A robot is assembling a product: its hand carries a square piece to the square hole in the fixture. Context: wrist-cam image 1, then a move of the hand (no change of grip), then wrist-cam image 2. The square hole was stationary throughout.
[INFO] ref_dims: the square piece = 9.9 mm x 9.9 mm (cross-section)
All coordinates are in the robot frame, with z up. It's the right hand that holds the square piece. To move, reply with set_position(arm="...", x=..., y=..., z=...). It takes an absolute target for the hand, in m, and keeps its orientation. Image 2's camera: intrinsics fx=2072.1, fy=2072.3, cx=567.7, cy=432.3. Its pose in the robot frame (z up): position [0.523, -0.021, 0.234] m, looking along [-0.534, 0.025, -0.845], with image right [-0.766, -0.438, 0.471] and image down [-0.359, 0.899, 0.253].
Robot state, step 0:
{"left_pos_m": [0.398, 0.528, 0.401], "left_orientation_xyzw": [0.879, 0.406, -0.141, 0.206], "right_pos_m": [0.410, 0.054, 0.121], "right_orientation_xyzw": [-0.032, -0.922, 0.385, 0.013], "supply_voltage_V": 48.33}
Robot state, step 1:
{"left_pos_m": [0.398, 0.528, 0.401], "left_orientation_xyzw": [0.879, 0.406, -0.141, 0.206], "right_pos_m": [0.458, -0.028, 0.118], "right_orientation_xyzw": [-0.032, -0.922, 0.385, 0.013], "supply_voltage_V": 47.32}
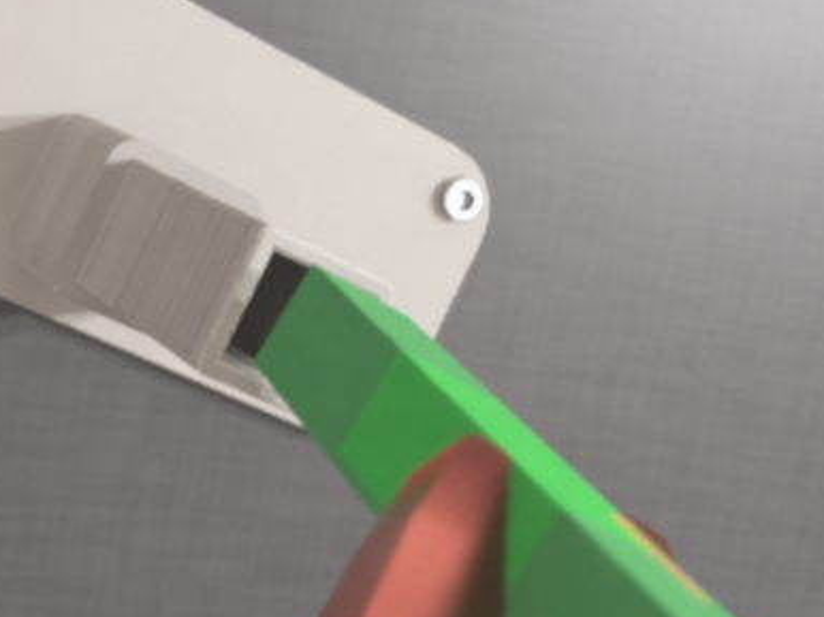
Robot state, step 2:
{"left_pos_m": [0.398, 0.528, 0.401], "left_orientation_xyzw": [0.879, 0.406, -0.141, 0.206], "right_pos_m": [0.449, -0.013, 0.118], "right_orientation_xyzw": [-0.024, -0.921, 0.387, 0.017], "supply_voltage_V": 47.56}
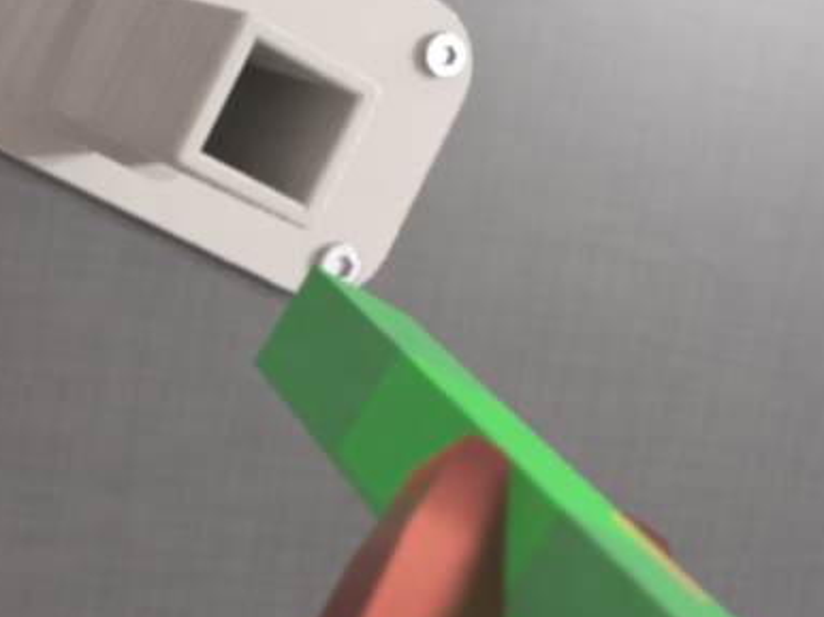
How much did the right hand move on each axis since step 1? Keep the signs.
[-0.009, 0.015, 0.000]

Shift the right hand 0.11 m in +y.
set_position(arm="right", x=0.449, y=0.097, z=0.118)
